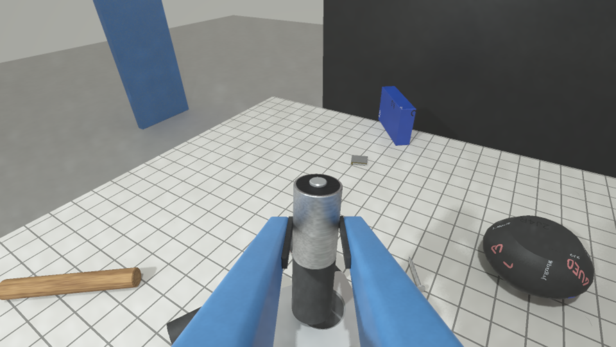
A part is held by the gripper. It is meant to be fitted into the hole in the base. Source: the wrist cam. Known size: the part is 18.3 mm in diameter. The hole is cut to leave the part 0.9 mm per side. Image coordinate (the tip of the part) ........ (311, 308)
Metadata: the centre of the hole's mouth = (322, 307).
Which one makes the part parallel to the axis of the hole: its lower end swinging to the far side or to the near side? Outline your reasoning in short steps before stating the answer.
Lower end at (311, 308)
50 mm back along its center line: (316, 217)
If it were straight, that would be at (309, 230)
The difference has a component of 13.6 px to the far side
At about 1.84 px/mm, that's 13.6 / 1.84 = 7.4 mm
Its tail end leans asin(7.4 / 50) = 9° that way, so its lower end points to the near side
=> Far side
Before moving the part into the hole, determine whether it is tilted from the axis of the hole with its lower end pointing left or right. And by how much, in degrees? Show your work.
Lower end at (311, 308)
50 mm back along its center line: (316, 217)
If it were straight, that would be at (309, 230)
The difference has a component of 6.3 px right
At about 2.62 px/mm, that's 6.3 / 2.62 = 2.4 mm
Its tail end leans asin(2.4 / 50) = 3° that way, so its lower end points left
=> 3° left
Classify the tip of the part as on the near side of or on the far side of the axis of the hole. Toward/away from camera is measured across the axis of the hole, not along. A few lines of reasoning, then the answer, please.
Lower end at (311, 308), hole at (322, 307)
Gap along the axis ≈ 1.4 mm
Pushed straight in, it lands at (311, 309)
Its miss has a component of 2.8 px to the near side
Scale that way ≈ 1.97 px/mm
Offset = 2.8 / 1.97 = 1.4 mm
=> Near side
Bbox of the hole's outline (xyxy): [300, 288, 343, 327]
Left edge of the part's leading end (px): (291, 307)
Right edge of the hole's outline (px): (343, 307)
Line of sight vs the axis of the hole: 32°
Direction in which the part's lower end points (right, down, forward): [-0.04, 0.89, 0.45]
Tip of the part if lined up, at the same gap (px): (322, 305)
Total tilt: 9°
